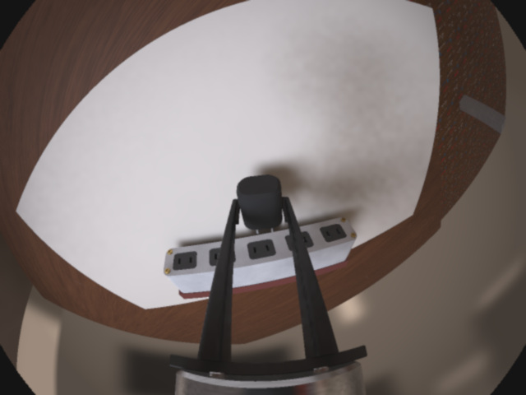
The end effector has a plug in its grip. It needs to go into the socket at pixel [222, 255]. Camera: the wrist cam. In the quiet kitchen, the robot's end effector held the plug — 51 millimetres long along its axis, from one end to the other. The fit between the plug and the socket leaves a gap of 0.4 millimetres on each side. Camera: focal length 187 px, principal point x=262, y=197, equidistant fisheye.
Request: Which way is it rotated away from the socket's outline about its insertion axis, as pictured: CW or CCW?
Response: CW
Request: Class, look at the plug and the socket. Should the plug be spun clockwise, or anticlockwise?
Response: anticlockwise
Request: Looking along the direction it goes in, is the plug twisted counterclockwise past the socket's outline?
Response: No.
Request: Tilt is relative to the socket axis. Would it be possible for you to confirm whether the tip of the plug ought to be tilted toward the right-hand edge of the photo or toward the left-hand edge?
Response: It ought to be tilted toward the left-hand edge.
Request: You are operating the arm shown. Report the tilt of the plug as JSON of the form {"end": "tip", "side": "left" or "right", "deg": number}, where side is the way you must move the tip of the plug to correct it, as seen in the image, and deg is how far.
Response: {"end": "tip", "side": "left", "deg": 3}
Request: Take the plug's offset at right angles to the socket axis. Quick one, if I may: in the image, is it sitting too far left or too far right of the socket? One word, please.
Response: right
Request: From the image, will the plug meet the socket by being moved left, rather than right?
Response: Yes
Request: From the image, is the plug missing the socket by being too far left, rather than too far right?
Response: No
